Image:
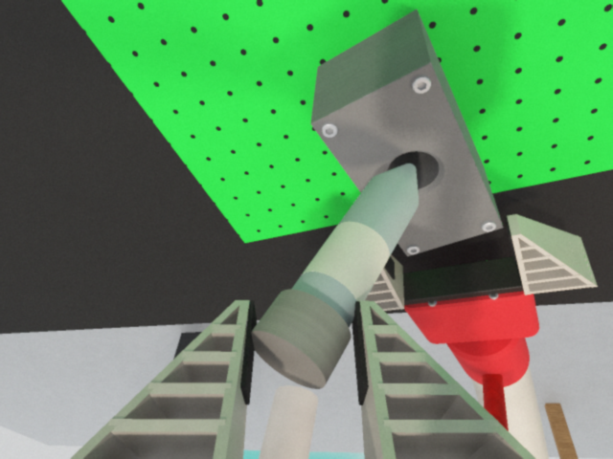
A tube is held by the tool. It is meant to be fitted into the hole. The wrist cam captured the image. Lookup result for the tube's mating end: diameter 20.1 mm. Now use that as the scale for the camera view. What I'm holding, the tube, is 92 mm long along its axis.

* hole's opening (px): (413, 174)
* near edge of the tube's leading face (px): (409, 163)
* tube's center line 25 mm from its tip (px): (385, 207)
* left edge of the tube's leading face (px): (403, 168)
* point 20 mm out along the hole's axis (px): (418, 208)
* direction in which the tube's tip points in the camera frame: [0.50, -0.64, 0.58]
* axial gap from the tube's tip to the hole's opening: 7.7 mm
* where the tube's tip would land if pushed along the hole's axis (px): (408, 156)

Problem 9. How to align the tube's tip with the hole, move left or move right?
right

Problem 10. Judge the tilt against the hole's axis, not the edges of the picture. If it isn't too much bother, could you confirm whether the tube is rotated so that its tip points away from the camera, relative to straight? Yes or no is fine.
Yes

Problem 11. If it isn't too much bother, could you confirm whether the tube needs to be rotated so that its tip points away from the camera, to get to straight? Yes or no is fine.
No

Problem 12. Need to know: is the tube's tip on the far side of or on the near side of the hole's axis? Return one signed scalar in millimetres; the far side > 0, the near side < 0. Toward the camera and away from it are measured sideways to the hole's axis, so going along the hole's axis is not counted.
-10.2

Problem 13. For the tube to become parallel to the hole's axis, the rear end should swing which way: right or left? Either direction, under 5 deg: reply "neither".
right

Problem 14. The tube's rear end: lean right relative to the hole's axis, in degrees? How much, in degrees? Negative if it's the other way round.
-25
